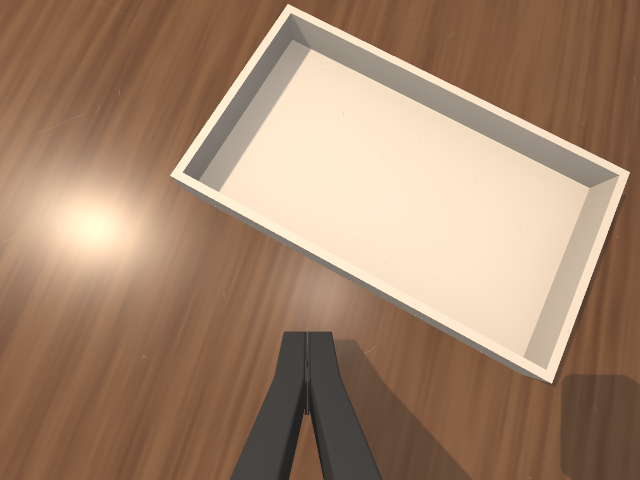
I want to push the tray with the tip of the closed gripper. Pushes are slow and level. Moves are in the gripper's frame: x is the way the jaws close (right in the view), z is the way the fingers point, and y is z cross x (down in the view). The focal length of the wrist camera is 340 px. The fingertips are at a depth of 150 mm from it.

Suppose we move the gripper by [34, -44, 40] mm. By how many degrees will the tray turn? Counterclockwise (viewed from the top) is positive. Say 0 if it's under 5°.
0
